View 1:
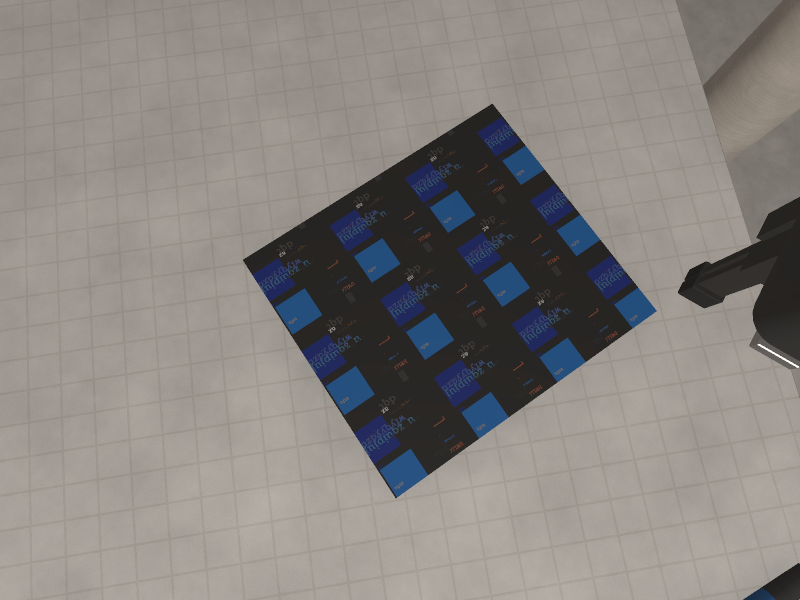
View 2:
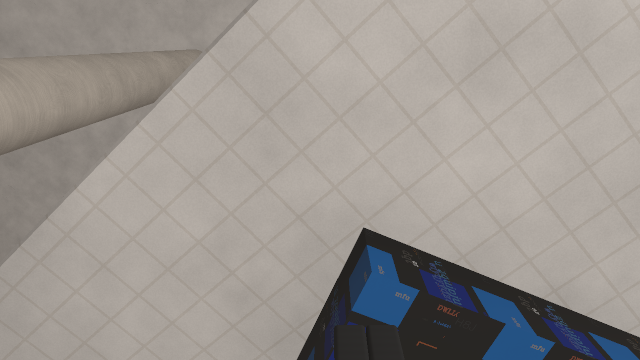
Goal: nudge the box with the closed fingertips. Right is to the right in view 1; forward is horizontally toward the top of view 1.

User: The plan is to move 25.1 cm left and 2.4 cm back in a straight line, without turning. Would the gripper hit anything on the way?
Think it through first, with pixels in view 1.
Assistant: Path of the gripper's tip: [697, 288] to [281, 328]
Height above the table: 8.6 cm to 8.6 cm
Nothing is in the way.
Answer: No
